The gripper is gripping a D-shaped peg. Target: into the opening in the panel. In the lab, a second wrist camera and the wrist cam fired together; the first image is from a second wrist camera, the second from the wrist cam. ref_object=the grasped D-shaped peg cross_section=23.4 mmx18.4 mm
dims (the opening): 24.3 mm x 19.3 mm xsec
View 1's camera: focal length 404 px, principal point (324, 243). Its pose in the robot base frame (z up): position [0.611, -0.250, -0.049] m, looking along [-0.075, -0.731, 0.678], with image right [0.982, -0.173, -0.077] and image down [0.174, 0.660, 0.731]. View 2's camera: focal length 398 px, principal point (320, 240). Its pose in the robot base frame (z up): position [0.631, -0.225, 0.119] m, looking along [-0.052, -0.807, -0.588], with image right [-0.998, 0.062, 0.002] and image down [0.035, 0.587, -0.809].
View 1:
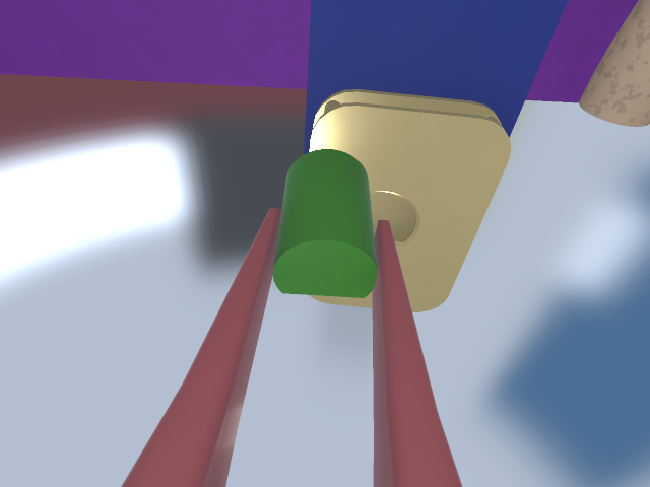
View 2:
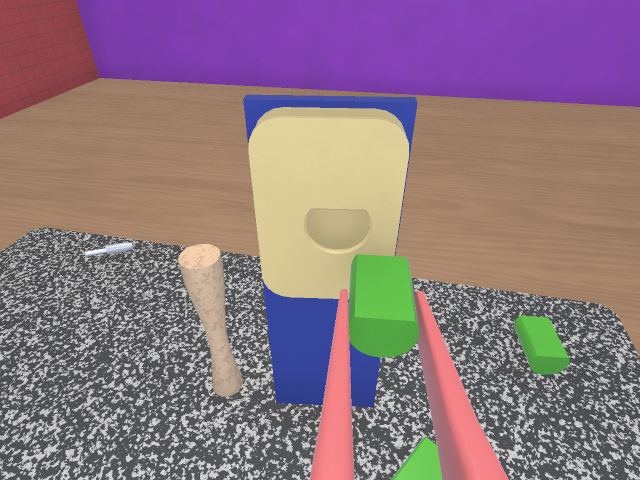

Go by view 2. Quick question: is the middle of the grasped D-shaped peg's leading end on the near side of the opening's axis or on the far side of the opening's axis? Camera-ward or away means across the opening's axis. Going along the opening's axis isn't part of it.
Far side

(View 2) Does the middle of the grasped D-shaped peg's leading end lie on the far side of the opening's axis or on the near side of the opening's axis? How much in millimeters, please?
18.2 mm to the far side

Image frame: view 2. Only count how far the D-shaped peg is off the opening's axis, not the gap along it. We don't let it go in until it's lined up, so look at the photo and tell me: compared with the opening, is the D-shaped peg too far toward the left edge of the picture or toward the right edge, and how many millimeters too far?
Toward the right edge, 15.6 mm

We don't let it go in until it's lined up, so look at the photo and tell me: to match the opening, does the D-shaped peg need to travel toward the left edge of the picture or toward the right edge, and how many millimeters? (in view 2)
Toward the left edge, 15.6 mm

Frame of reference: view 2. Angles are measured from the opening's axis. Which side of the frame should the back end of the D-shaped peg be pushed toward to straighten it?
Right

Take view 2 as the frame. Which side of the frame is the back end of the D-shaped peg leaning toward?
Left

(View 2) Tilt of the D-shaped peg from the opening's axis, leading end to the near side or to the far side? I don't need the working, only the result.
Far side

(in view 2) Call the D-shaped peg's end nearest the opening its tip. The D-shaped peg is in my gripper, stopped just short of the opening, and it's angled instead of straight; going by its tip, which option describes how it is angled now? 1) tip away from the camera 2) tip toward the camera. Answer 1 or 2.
1
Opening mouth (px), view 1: (378, 224)
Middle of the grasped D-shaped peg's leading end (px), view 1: (327, 184)
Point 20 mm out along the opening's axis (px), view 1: (380, 269)
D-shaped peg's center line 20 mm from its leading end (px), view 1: (326, 233)
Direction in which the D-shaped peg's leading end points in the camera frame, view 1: [0.02, -0.71, 0.71]
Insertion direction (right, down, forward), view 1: [0.07, -0.67, 0.73]
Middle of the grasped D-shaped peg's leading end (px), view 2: (380, 269)
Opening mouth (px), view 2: (337, 227)
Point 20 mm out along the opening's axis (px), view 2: (337, 259)
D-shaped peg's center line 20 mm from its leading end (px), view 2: (381, 303)
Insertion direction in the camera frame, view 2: [0.05, -0.59, 0.81]
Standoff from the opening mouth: 4.8 mm
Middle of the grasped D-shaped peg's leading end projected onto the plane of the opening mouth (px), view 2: (379, 261)
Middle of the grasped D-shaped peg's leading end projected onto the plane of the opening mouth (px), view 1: (328, 175)
